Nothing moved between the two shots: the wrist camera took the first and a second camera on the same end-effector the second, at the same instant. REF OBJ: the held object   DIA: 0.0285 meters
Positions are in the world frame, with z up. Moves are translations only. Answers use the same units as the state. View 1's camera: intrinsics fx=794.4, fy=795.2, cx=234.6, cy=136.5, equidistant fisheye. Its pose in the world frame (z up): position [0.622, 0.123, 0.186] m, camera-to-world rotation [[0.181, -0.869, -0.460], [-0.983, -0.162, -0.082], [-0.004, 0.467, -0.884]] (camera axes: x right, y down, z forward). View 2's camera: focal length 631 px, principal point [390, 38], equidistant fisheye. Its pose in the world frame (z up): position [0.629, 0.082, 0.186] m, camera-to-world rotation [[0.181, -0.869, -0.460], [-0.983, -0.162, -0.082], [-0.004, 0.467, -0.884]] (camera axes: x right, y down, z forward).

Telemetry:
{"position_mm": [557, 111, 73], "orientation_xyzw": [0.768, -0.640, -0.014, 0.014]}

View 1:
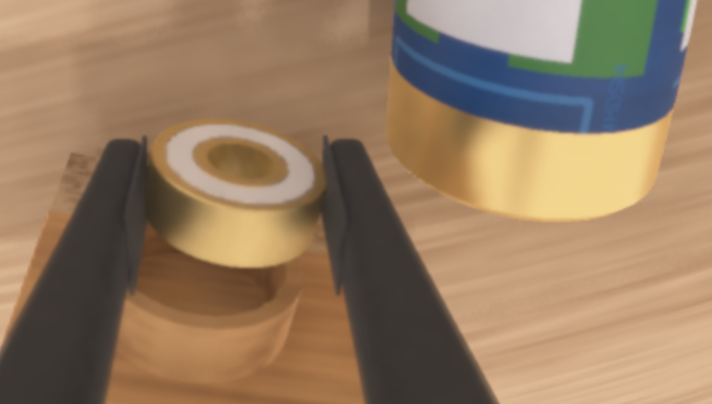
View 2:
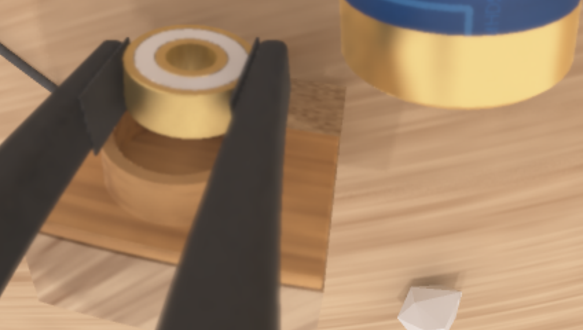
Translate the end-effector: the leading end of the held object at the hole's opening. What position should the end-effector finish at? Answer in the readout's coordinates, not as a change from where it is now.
[546, 114, 72]
